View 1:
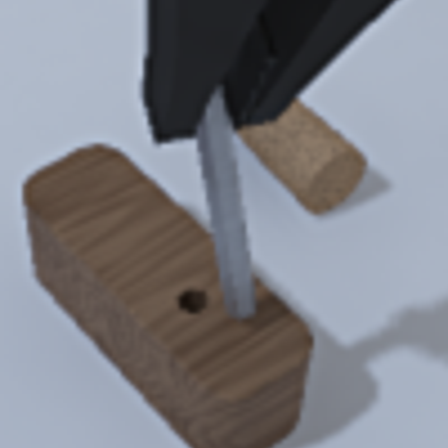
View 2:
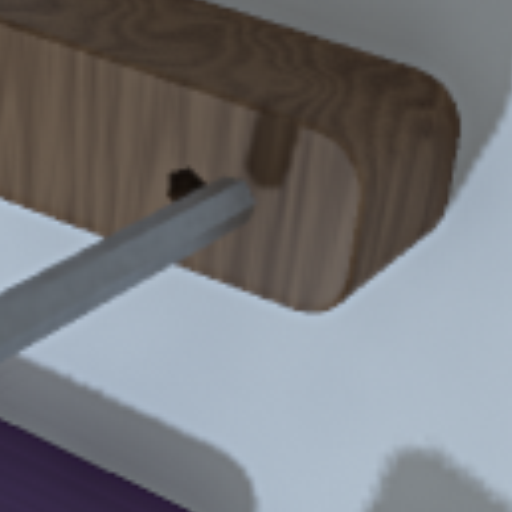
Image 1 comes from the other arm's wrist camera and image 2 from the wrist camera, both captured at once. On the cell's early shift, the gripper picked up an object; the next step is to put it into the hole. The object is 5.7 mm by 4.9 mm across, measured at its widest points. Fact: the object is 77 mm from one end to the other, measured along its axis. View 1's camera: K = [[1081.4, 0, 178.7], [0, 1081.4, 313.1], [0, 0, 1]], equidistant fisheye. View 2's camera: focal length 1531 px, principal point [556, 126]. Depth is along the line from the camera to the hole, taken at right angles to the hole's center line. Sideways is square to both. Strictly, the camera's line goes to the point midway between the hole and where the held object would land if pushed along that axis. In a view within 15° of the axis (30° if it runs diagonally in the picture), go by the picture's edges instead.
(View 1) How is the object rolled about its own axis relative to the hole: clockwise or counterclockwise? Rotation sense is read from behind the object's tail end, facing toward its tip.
Clockwise

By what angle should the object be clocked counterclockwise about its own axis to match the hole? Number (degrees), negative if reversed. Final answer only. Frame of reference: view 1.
18

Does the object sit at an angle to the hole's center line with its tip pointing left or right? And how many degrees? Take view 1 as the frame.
Right, 9 degrees

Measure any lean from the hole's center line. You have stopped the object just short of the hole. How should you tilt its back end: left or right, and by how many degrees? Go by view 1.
Right, 9°

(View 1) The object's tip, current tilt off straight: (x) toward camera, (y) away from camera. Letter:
x

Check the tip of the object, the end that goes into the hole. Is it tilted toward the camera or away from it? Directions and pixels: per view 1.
Toward the camera

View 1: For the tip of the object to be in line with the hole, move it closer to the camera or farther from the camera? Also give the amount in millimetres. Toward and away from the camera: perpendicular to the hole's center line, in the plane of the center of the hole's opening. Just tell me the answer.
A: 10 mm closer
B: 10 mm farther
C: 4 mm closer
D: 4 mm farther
D

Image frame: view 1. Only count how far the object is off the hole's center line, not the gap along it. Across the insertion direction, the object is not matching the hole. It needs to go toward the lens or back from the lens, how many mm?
Back from the lens, 4 mm.

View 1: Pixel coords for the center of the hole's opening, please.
[193, 301]

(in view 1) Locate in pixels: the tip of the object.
[241, 308]

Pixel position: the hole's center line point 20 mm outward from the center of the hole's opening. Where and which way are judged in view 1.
[194, 225]

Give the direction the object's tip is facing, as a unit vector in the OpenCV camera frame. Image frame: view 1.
[0.14, 0.64, 0.76]

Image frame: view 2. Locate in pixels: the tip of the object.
[238, 197]

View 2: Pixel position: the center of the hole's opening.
[187, 191]

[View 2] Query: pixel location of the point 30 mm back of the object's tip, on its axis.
[24, 314]

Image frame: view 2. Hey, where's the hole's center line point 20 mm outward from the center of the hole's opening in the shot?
[74, 255]

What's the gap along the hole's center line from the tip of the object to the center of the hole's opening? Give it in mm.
4 mm

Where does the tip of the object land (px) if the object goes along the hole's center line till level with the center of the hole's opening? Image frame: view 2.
[257, 186]

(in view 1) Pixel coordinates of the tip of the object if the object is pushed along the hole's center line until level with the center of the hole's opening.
[240, 321]
